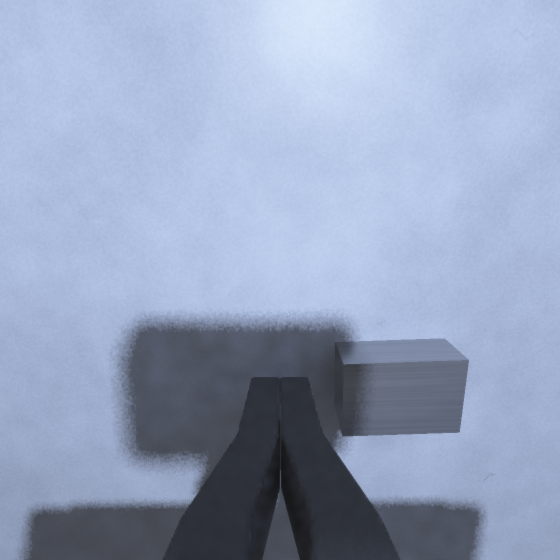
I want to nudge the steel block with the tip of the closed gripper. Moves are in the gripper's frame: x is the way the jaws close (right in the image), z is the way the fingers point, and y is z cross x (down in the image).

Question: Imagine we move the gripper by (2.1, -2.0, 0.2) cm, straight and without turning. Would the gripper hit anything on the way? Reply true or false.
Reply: true

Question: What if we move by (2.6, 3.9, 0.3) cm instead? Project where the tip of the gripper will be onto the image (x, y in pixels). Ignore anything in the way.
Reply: (348, 479)

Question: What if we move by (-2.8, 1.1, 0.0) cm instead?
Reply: (196, 430)

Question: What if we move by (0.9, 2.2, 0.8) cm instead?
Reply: (305, 435)

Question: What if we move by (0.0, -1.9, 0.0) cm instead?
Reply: (279, 354)
